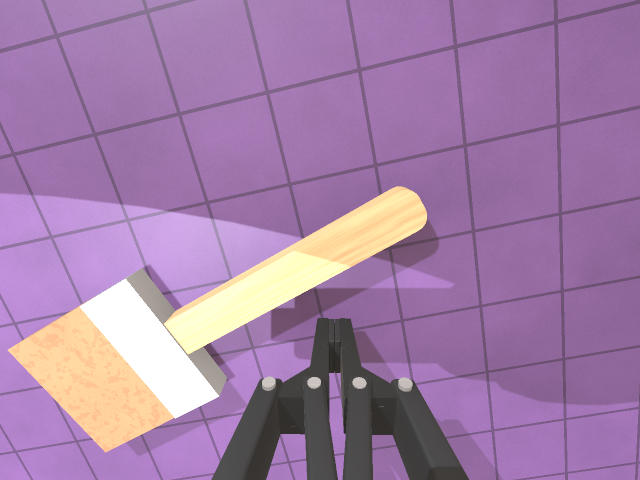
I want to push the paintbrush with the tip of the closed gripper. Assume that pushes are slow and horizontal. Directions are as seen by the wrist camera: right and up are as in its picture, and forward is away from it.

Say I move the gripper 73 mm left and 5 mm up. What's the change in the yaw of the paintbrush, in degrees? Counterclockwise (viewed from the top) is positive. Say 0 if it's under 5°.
20

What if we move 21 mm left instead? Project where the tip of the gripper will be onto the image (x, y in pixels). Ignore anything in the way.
(286, 333)
